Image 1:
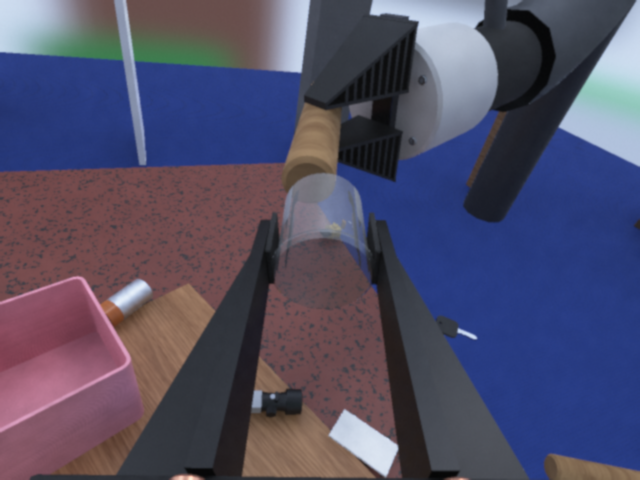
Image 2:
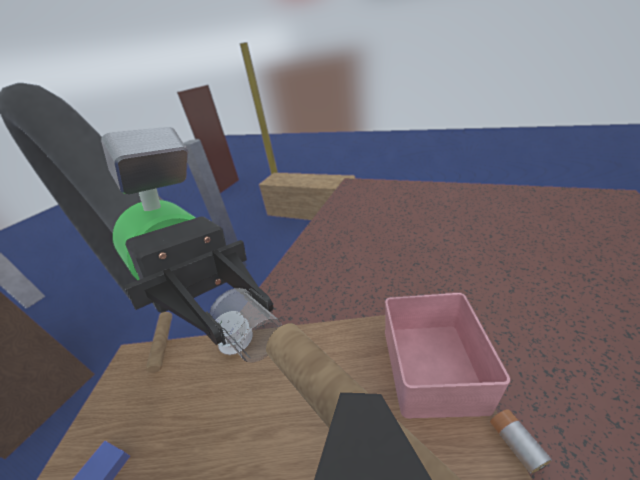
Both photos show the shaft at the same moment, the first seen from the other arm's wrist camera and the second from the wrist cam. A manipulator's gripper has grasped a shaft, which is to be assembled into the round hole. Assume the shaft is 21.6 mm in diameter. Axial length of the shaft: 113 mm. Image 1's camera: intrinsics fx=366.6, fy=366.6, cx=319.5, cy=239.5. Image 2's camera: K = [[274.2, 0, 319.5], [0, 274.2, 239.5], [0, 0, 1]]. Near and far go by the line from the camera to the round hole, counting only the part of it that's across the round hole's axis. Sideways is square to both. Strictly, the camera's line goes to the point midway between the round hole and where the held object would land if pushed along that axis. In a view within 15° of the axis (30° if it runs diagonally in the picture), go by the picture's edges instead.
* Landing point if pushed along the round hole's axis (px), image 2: (270, 329)
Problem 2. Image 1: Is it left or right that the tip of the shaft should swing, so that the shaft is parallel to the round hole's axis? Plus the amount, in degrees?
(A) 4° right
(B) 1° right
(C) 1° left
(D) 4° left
A
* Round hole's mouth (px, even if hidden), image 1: (323, 206)
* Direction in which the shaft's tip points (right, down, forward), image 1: [-0.08, 0.62, -0.78]
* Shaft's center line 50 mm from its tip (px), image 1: (318, 132)
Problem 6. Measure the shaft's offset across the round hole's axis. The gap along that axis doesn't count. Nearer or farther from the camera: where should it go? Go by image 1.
farther
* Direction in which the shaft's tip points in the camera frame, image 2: [-0.65, -0.34, 0.68]
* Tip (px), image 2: (280, 338)
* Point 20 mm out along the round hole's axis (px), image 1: (323, 180)
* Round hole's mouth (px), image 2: (263, 340)
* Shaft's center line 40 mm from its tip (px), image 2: (328, 388)
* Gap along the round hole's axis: 9.8 mm
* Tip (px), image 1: (307, 183)
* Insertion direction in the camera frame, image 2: [-0.70, -0.32, 0.64]
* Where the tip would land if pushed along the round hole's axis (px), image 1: (307, 196)
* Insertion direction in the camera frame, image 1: [-0.01, 0.62, -0.78]
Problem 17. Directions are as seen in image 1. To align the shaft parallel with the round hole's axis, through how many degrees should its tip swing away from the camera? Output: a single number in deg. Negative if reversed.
0
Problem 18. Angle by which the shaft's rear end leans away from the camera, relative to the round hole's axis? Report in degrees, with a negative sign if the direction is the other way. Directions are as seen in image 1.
0
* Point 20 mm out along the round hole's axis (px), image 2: (284, 361)
